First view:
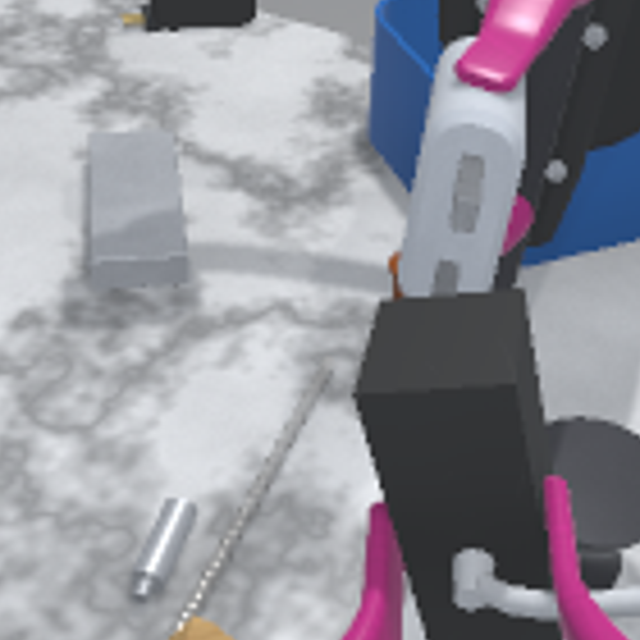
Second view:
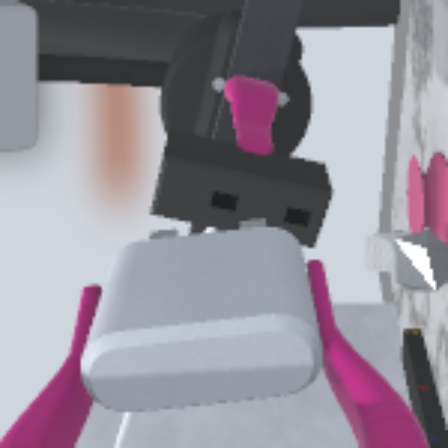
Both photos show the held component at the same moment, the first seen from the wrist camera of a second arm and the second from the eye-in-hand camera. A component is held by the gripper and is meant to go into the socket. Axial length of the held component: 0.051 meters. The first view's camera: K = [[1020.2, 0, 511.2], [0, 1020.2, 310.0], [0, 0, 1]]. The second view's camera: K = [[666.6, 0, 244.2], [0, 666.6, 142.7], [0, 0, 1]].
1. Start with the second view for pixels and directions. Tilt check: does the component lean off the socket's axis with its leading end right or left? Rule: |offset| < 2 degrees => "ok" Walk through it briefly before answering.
Leading end at [209, 231]
50 mm back along its center line: [201, 367]
If it were straight, that would be at [200, 377]
The difference has a component of 1.6 px right
At about 5.64 px/mm, that's 1.6 / 5.64 = 0.3 mm
Its tail end leans asin(0.3 / 50) = 0° that way
Final answer: ok

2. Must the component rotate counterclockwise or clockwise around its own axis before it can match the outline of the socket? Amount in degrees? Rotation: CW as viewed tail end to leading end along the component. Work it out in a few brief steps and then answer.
Across its leading end, its midline runs from [152, 237] to [266, 224]
Matched to the socket, that would run from [153, 219] to [264, 242]
So it's rolled about 21° counterclockwise
Final answer: clockwise, 21 degrees

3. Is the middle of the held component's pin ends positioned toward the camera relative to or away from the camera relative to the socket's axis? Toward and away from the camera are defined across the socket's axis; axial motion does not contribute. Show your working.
The second view: leading end at [209, 231], socket at [261, 209]
The first view: leading end at [452, 272], socket at [486, 455]
Let g be the gap along the axis, d the offset away from the second view's camera, and s the offset to the right in the second view
s ≈ -13.9 mm
In the second view it looks 4.4 mm out along the axis: 0.49 g + 0.87 d + 0.06 s = 4.4
In the first view it looks 29.3 mm out along the axis: 0.7 g - 0.01 d - 0.71 s = 29.3
Solving: g = 27.6 mm, d = -9.5 mm
Final answer: toward

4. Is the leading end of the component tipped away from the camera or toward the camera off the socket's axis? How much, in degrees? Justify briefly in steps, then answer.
If it were straight, the component would be seen about 31° from end-on
It's seen about 29° from end-on
Its tail end leans 31 - 29 = 2° toward the camera, so its leading end points away from the camera
Final answer: away, 2 degrees
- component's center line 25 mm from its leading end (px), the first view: [460, 196]
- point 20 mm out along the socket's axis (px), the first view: [496, 372]
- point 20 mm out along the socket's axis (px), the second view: [264, 246]
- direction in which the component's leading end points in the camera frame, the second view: [-0.02, -0.36, 0.93]
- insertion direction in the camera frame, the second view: [-0.02, -0.40, 0.92]
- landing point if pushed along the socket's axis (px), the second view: [212, 181]
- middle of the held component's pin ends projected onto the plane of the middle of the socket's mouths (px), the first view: [431, 378]
